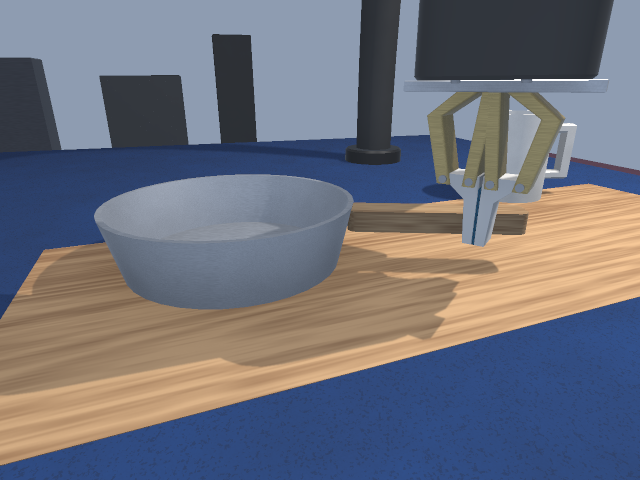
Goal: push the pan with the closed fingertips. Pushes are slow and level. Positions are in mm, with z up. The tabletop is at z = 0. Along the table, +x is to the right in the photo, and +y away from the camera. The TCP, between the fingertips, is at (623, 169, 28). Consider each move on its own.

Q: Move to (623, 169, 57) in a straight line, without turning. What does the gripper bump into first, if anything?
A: Nothing

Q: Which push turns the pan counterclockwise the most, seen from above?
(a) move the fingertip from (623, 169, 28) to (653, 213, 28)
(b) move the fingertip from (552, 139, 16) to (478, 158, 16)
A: (a)

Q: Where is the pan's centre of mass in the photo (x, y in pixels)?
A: (244, 239)
